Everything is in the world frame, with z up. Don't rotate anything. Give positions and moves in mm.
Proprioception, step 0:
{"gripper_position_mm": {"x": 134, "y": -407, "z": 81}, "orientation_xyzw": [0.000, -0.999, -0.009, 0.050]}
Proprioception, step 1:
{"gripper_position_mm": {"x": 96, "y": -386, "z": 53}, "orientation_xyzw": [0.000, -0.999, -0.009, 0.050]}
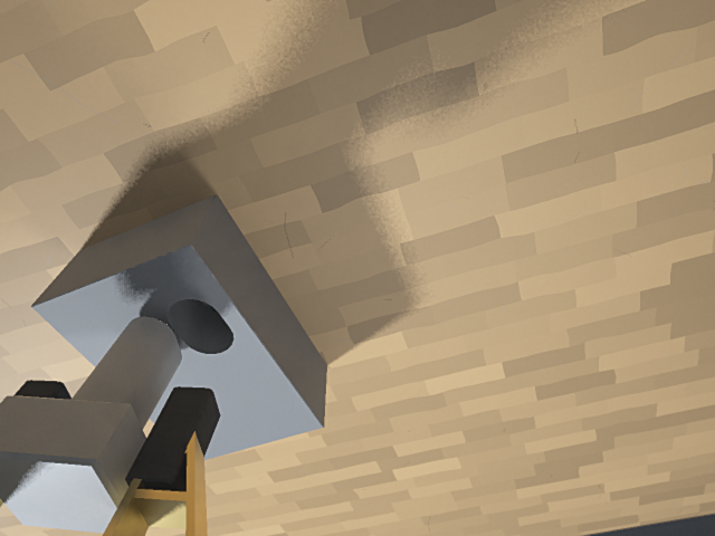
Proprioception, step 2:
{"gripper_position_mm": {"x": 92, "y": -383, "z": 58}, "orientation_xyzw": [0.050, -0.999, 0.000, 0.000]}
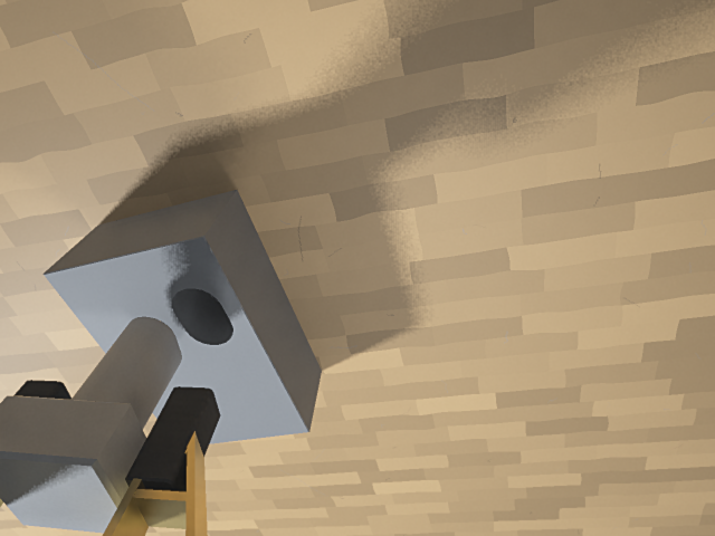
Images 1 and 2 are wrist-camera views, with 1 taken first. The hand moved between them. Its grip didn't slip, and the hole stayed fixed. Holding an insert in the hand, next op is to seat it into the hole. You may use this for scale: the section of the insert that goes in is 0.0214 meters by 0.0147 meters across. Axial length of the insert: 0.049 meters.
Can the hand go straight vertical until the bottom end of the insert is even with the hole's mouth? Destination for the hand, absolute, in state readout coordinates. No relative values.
{"x": 92, "y": -383, "z": 50}
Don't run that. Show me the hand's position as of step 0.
{"x": 134, "y": -407, "z": 81}
